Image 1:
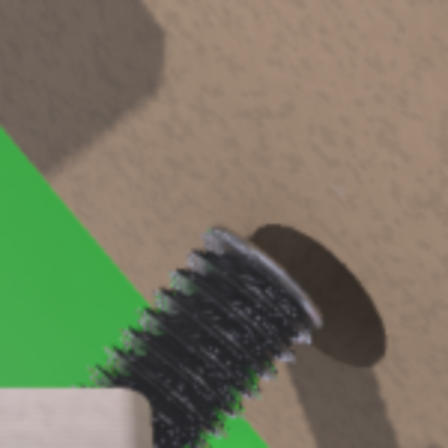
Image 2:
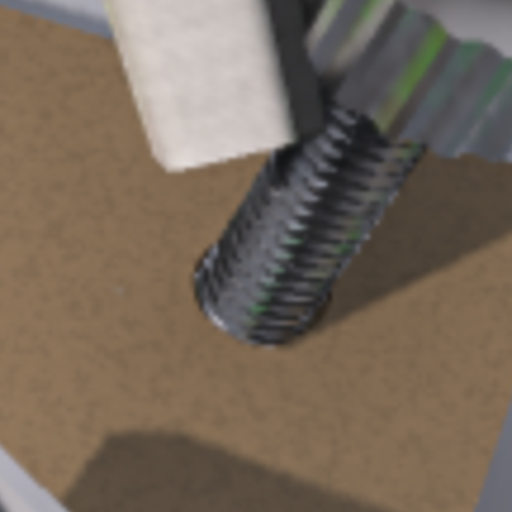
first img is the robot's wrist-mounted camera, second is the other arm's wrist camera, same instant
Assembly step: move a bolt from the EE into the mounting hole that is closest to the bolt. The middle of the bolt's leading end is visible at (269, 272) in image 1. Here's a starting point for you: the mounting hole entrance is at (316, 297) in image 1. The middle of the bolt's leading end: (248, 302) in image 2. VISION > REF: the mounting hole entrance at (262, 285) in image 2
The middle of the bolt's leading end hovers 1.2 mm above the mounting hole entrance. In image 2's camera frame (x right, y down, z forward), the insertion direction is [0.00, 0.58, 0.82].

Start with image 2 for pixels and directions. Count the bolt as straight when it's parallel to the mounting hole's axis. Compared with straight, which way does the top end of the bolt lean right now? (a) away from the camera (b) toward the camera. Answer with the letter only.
a
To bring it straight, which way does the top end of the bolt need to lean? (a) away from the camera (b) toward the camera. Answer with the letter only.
b
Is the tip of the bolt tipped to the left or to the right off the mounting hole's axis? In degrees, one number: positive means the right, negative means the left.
-16
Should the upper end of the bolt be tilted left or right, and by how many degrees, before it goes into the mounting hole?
Left, 16 degrees
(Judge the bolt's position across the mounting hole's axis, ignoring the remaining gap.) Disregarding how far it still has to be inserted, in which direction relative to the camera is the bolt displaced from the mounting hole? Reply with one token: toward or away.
toward
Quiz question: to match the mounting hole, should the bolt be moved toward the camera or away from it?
Away from it
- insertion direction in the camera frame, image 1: [0.72, -0.66, 0.21]
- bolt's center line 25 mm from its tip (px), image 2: (420, 38)
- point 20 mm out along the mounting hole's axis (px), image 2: (299, 80)
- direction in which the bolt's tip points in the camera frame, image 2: [-0.30, 0.58, 0.75]
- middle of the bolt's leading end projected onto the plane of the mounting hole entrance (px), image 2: (246, 314)
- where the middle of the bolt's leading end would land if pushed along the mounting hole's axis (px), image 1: (286, 257)
